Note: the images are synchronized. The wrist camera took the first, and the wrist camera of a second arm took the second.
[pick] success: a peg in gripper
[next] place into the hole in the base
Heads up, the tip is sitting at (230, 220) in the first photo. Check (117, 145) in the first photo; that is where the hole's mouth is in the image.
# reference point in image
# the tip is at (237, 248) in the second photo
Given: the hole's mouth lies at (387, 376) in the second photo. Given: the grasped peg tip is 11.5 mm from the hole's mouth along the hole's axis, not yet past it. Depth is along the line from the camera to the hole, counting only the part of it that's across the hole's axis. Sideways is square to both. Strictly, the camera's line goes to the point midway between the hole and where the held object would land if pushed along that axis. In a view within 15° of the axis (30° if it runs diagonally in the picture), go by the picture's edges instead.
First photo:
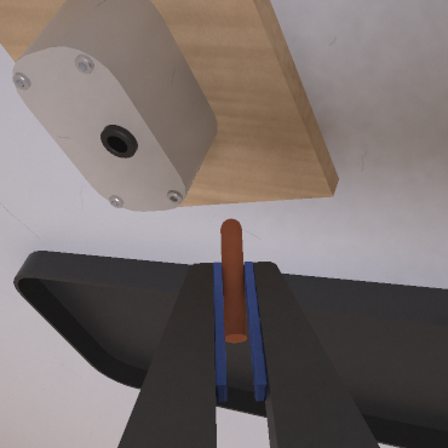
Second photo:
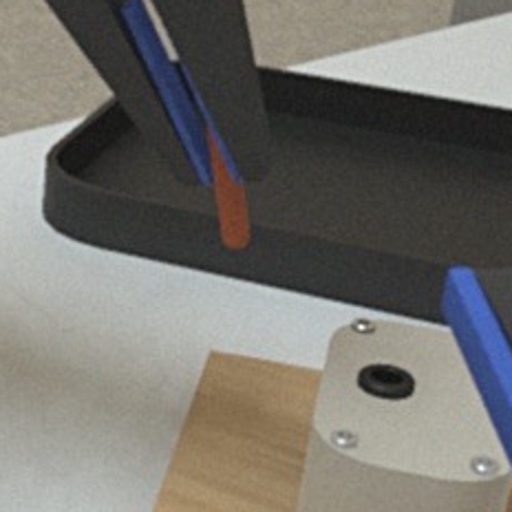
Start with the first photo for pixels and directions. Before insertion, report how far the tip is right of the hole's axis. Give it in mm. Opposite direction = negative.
33.1

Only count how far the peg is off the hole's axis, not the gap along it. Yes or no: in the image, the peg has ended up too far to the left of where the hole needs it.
No

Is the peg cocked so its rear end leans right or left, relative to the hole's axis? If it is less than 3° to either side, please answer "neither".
right

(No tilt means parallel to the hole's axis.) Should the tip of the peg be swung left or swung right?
It should be swung right.
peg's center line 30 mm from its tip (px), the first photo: (235, 337)
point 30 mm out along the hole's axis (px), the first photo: (62, 234)
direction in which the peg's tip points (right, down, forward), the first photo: [-0.01, -0.89, 0.46]
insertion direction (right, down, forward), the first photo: [0.35, -0.81, 0.47]
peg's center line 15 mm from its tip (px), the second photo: (226, 167)
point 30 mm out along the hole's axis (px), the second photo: (420, 215)
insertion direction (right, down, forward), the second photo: [-0.04, 0.88, 0.48]
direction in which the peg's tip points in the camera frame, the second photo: [0.17, 0.97, 0.19]
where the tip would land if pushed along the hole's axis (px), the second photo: (229, 303)
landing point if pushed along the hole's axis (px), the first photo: (246, 185)

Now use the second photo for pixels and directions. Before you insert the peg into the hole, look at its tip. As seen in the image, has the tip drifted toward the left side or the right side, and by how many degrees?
The right side, 17 degrees

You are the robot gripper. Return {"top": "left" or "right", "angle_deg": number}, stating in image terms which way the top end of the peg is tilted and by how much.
{"top": "left", "angle_deg": 17}
